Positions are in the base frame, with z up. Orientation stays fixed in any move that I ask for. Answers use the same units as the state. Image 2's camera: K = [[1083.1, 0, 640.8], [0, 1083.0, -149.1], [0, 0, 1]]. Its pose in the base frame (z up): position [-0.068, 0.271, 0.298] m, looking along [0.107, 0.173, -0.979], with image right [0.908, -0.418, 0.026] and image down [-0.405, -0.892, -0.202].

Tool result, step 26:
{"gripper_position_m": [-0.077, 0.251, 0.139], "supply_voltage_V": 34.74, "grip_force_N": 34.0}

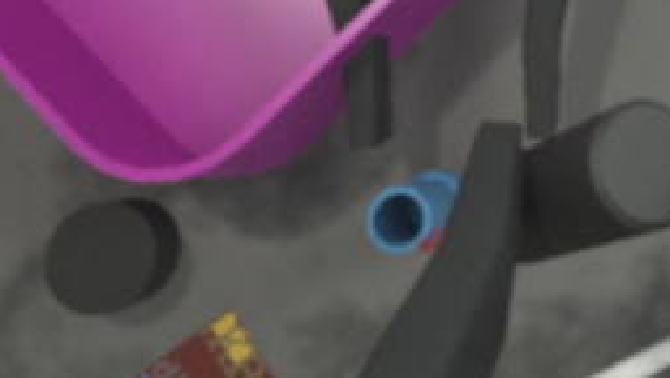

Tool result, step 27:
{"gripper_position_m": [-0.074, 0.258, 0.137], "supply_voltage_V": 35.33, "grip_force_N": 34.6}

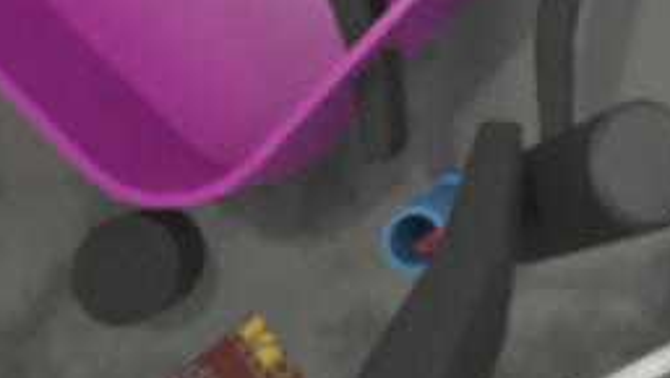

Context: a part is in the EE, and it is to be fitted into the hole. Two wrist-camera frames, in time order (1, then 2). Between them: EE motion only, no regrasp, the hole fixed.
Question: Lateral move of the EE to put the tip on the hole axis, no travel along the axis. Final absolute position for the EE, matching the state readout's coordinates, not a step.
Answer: [-0.077, 0.259, 0.137]
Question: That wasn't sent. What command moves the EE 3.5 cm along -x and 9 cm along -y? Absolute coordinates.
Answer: [-0.109, 0.168, 0.137]
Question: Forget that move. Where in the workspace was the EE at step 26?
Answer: [-0.077, 0.251, 0.139]
